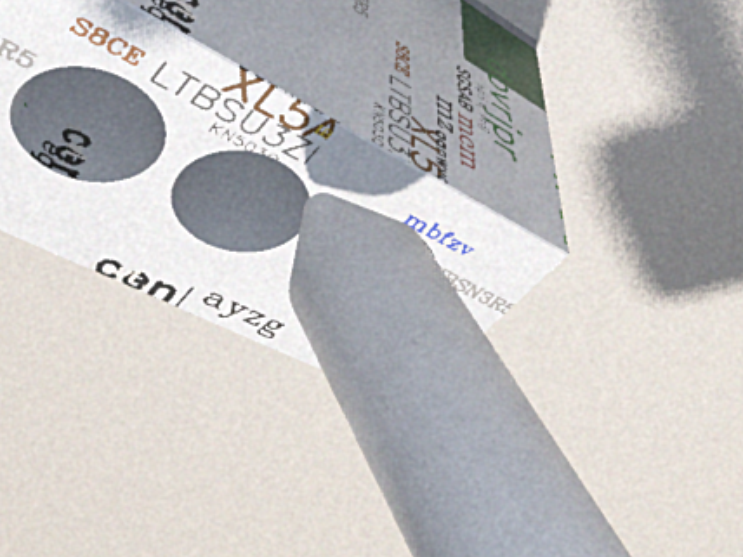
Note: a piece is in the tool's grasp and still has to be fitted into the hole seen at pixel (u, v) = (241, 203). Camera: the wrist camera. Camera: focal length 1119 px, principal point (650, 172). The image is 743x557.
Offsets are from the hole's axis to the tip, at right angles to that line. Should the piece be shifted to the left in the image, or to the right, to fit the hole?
It should be shifted to the left.
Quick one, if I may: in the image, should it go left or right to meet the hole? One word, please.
left
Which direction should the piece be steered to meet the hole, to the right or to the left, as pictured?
It should be steered to the left.
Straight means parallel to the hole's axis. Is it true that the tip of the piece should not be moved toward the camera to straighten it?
No
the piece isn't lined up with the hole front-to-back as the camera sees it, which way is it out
forward, toward the camera
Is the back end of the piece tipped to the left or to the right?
right
